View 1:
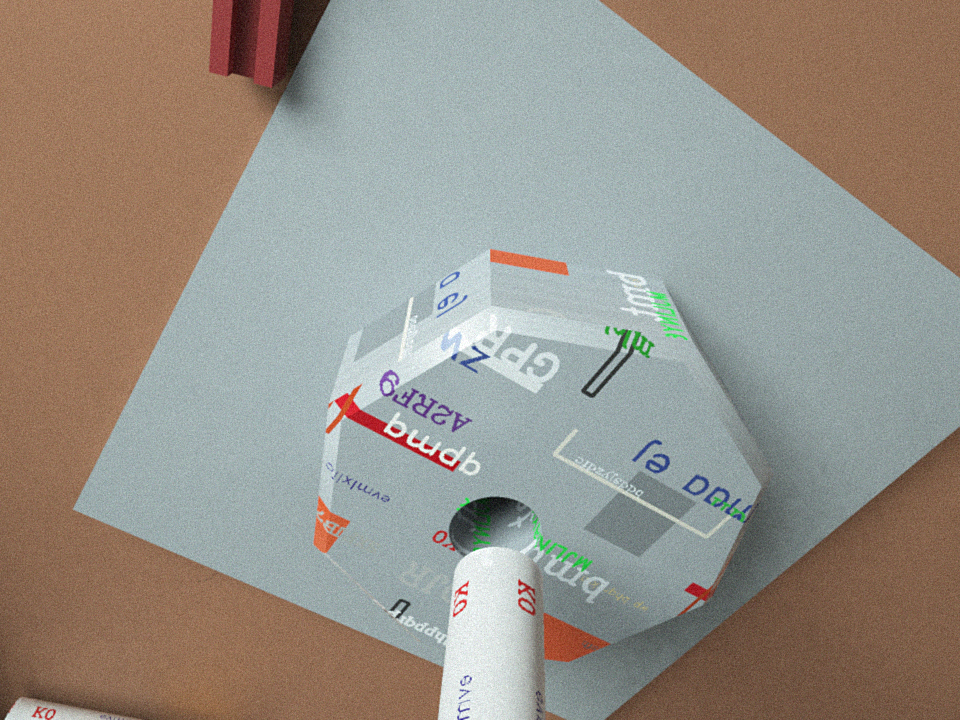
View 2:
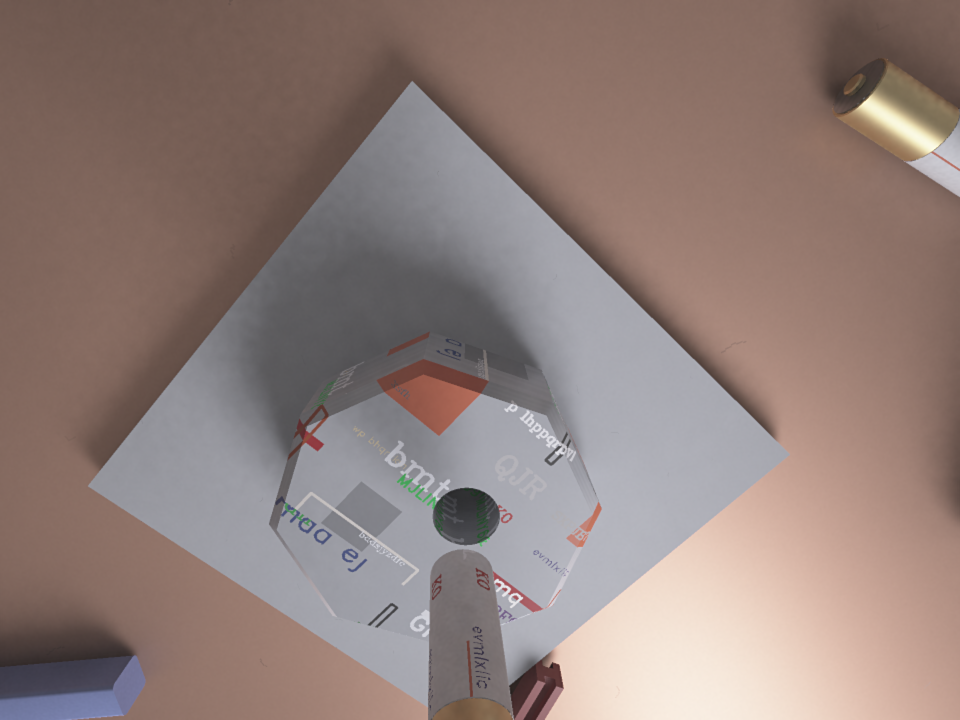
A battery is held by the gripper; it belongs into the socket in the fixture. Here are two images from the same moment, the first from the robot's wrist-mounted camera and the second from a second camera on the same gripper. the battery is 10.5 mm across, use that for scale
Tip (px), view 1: (498, 576)
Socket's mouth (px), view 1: (495, 532)
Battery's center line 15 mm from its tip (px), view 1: (493, 690)
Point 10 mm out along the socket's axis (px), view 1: (496, 590)
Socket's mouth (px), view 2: (466, 517)
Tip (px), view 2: (461, 574)
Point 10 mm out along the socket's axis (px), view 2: (466, 552)
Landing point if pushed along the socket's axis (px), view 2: (462, 532)
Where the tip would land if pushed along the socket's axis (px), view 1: (496, 512)
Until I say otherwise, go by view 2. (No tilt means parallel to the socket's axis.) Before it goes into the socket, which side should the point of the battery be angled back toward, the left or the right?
It should be angled back toward the right.
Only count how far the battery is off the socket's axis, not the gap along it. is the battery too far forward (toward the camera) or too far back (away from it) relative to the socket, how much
too far back, 3 mm
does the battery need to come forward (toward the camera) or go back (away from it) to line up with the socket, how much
forward, 3 mm
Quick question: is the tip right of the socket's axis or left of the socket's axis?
Left
